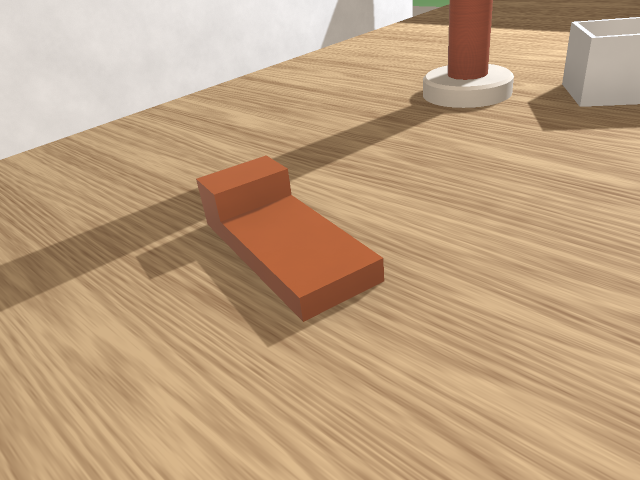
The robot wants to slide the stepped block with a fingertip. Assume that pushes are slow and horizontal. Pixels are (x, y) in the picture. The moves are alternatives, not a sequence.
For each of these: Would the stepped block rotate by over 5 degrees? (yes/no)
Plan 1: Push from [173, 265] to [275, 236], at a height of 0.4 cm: no
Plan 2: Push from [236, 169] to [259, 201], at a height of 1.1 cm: no
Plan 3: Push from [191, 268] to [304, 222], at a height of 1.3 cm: yes
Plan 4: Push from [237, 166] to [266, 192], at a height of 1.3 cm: no
